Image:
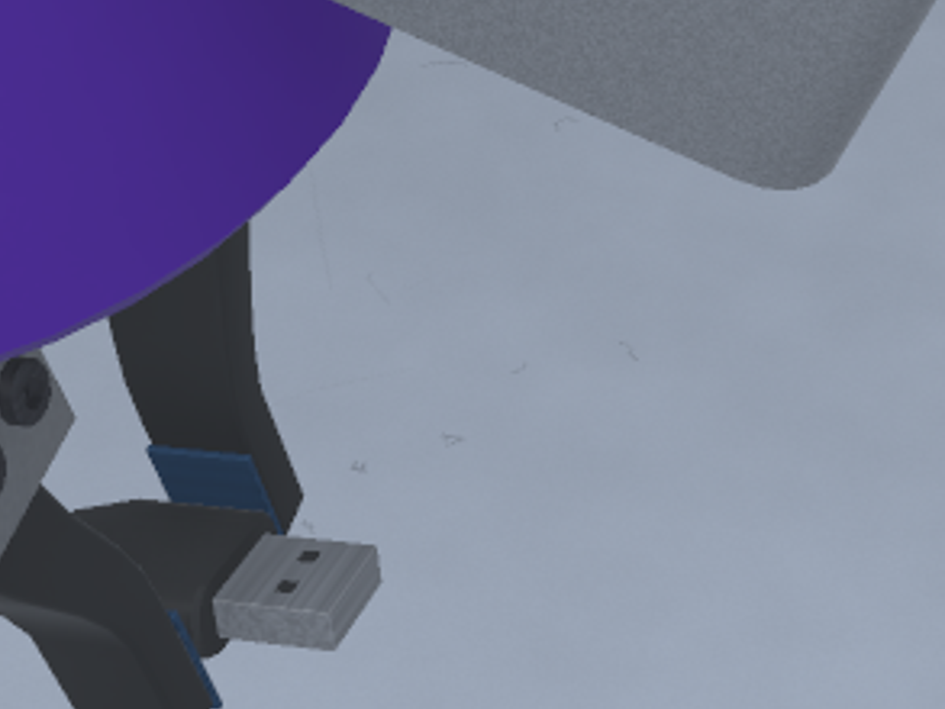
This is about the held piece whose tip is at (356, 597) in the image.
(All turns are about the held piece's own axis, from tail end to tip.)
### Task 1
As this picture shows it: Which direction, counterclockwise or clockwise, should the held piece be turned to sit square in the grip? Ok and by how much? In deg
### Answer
19.0° counterclockwise
